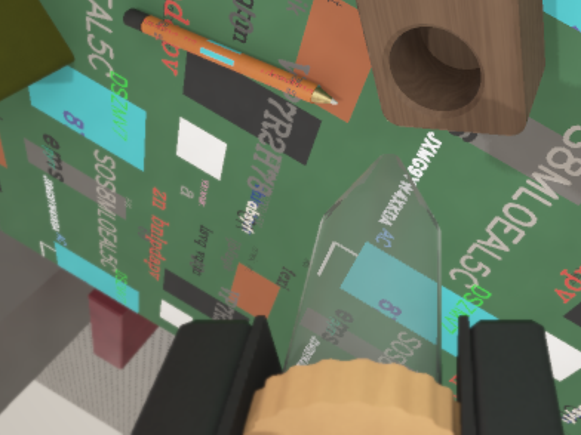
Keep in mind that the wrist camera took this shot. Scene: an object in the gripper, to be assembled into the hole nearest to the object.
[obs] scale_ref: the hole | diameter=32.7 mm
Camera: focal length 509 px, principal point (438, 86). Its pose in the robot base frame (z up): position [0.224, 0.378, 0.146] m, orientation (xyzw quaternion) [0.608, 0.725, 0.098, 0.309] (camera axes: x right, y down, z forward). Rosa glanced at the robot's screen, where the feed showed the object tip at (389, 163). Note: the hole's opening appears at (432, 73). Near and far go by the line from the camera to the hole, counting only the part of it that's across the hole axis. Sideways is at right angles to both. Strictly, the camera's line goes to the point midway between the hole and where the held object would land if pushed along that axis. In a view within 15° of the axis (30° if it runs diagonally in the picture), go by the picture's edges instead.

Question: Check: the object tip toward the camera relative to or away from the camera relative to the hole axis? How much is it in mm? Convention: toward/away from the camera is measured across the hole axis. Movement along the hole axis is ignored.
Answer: 5 mm away

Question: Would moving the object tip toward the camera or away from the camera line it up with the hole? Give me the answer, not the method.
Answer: toward

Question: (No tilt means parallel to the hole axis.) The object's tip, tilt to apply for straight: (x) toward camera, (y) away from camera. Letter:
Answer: x

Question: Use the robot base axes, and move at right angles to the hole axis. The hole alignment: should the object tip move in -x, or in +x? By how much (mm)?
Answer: 6 mm -x

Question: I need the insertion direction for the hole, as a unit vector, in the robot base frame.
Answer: [0.00, 0.00, -1.00]

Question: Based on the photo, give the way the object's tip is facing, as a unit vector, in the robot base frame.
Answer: [0.03, -0.33, -0.94]

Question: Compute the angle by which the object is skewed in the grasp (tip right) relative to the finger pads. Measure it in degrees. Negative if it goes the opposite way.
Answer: 0

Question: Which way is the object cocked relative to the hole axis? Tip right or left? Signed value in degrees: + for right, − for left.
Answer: -17

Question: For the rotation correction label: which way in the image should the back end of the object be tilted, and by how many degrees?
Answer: Left, 17°

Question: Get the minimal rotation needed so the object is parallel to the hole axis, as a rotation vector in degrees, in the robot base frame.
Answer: [19, 2, 0]

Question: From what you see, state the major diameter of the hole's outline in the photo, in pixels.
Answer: 98

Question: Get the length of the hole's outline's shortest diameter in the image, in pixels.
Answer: 78

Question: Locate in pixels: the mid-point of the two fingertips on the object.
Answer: (366, 347)

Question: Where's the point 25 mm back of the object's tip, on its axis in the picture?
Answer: (380, 233)

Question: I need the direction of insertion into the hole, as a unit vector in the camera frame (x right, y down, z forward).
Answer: [0.33, -0.52, 0.79]

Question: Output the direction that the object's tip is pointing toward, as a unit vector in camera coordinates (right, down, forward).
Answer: [0.00, -0.54, 0.84]

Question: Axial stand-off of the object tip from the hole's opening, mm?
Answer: 39 mm

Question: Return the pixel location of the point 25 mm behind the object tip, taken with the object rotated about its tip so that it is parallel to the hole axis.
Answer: (347, 229)

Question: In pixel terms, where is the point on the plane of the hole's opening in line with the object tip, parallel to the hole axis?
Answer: (435, 90)
